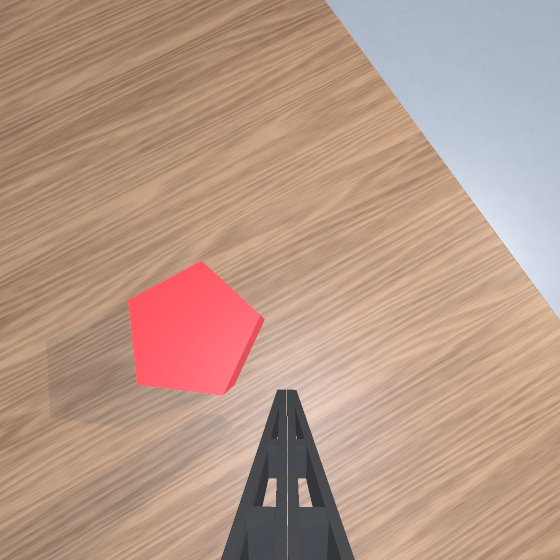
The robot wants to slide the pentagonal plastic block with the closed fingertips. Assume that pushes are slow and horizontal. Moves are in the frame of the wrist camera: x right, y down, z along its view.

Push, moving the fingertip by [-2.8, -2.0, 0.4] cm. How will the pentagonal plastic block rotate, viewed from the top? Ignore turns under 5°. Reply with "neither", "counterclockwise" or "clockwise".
neither

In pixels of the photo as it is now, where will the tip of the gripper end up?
[220, 348]

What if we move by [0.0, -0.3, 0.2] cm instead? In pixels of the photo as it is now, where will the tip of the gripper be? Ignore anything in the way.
[286, 389]

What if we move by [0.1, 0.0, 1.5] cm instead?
[287, 386]

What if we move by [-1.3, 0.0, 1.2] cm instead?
[258, 388]

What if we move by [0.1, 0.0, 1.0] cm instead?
[289, 389]
